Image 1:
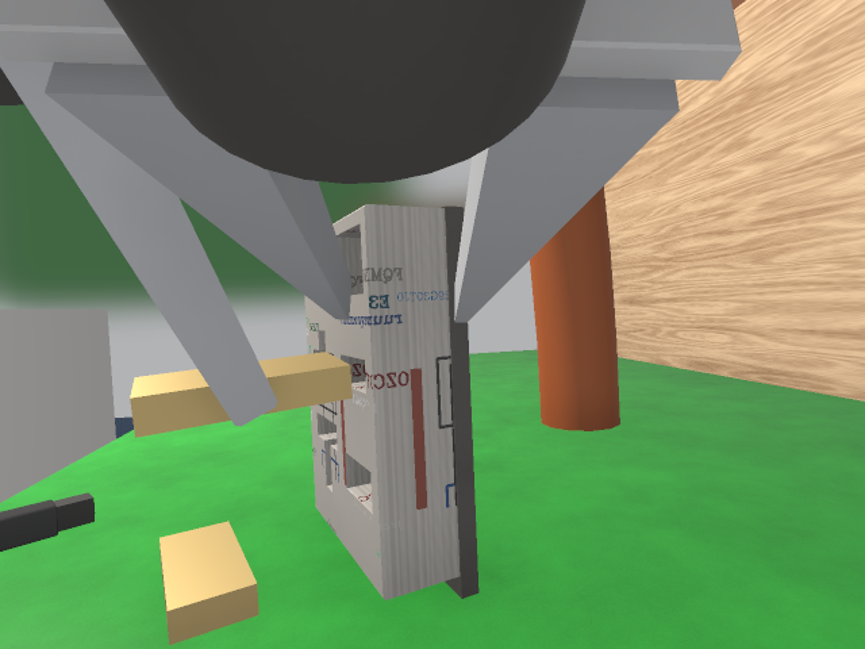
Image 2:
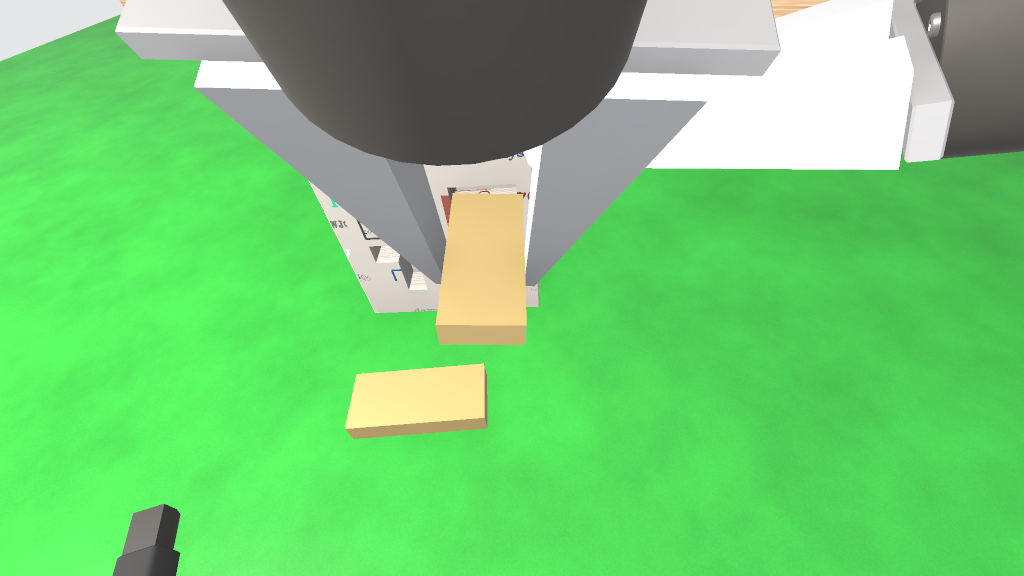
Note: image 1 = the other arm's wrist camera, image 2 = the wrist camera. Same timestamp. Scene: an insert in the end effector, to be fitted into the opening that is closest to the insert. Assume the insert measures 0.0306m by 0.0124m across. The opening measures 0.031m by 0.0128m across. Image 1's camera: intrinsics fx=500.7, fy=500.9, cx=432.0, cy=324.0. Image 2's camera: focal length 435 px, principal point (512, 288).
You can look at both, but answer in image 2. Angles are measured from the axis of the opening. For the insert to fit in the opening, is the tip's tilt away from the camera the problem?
No
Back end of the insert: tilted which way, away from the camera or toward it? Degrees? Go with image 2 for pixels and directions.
Away from the camera, 3°
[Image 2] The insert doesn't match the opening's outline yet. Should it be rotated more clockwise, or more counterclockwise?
It should be rotated more counterclockwise.
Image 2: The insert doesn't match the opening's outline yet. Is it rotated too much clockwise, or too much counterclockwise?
It's rotated too much clockwise.
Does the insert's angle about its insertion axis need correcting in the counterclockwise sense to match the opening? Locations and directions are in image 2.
Yes.
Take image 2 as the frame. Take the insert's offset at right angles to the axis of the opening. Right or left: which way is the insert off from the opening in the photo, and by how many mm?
Right, 2.6 mm
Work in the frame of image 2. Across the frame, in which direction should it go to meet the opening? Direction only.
left
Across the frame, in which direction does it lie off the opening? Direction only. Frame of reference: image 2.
right
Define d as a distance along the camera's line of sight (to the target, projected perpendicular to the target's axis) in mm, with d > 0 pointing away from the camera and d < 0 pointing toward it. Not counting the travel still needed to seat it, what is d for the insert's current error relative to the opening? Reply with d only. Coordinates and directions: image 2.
-1.2
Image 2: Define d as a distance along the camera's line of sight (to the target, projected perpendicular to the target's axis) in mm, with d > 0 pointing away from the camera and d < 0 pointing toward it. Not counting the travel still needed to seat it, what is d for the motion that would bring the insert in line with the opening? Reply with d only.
1.2
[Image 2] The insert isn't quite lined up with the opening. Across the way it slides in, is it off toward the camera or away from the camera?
toward
